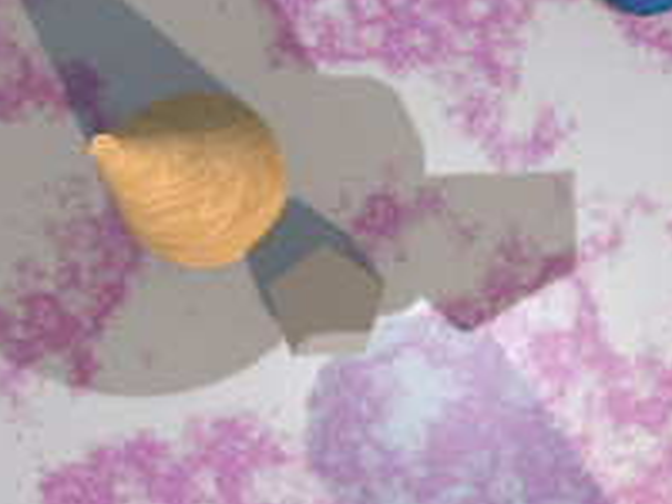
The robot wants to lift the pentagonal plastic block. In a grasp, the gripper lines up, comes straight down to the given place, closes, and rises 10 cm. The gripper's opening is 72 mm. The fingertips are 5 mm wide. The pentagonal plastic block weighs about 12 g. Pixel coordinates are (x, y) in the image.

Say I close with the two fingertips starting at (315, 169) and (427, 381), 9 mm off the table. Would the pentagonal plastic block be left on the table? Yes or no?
Yes
